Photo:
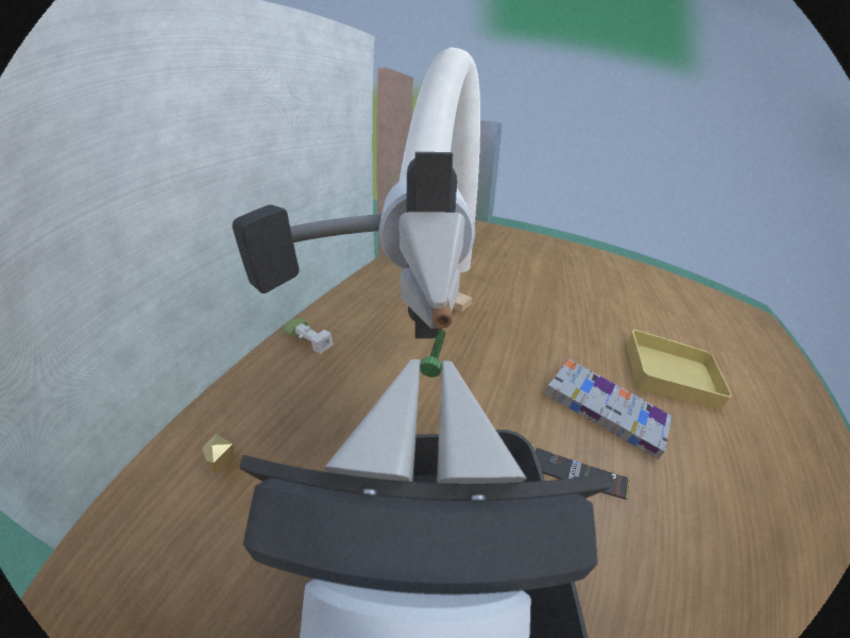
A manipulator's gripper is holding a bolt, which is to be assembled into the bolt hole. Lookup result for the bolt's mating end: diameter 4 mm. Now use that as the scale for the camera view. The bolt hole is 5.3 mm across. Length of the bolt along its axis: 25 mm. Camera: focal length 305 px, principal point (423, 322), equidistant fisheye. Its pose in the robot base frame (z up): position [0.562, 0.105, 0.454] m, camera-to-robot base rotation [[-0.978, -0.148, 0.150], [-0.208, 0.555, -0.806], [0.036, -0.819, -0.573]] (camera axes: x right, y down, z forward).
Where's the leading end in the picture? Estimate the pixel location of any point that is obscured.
(441, 332)

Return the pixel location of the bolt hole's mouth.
(442, 321)

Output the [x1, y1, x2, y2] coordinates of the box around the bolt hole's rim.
[437, 317, 448, 325]

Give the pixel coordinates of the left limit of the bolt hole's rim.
(437, 322)

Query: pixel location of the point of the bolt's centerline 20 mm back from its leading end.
(432, 362)

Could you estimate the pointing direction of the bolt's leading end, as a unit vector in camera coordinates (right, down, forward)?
[0.25, -0.63, 0.74]

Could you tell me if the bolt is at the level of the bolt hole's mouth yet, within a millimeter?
yes

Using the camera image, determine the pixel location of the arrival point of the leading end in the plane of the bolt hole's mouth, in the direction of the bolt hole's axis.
(441, 331)

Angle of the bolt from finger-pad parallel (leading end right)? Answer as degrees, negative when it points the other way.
12

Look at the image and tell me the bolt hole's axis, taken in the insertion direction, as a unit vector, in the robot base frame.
[0.25, -0.96, 0.10]

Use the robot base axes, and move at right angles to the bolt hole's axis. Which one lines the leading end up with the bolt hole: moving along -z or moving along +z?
+z

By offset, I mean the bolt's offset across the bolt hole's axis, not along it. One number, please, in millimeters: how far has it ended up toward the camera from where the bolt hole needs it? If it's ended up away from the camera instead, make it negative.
-6.1 mm

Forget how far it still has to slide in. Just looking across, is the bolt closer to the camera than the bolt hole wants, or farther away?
farther away

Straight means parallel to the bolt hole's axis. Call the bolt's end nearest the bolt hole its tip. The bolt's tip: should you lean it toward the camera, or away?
toward

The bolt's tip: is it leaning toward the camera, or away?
away

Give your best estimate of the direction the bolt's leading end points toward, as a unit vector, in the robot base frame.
[-0.04, -0.99, 0.10]

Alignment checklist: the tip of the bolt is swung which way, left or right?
right

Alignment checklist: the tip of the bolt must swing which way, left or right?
left

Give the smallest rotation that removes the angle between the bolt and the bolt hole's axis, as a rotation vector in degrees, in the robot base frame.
[0, 2, 17]
